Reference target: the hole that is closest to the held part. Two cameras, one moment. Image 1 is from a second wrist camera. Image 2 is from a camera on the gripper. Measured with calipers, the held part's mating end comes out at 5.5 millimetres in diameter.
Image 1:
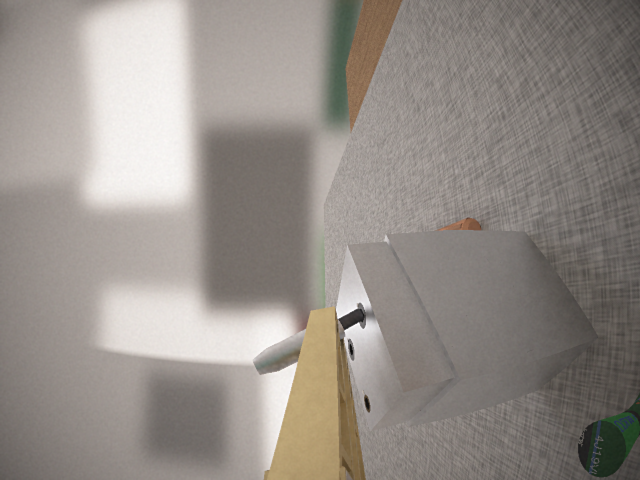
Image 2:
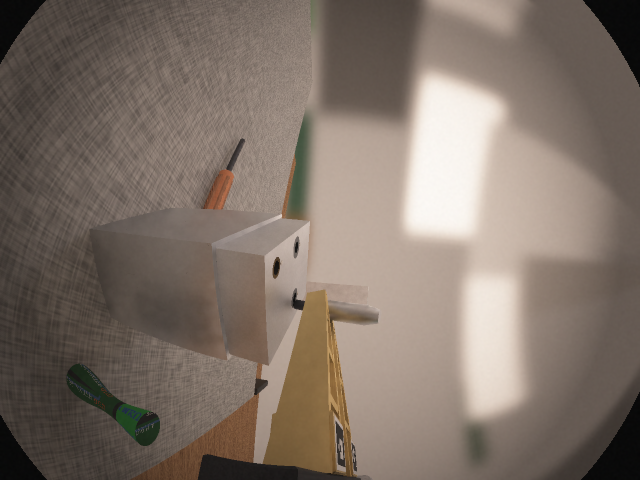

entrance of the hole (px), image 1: (361, 315)
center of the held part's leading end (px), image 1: (361, 313)
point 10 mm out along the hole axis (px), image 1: (338, 318)
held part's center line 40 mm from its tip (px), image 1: (273, 359)
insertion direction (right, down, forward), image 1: [0.98, -0.07, 0.19]
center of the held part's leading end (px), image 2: (295, 304)
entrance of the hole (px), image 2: (294, 297)
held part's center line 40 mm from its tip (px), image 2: (364, 314)
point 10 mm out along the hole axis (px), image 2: (312, 300)
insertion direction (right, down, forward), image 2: [-0.98, -0.11, 0.17]
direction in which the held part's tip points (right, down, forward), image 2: [-0.87, 0.00, 0.49]
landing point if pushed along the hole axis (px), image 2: (293, 303)
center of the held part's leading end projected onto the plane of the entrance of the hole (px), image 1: (363, 313)
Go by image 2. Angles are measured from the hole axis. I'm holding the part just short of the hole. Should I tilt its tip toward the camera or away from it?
Toward the camera.
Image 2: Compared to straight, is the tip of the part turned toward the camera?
No
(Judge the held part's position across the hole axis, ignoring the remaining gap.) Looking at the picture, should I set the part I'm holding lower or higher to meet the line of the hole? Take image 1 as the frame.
lower
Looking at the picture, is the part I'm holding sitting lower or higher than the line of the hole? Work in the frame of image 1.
higher
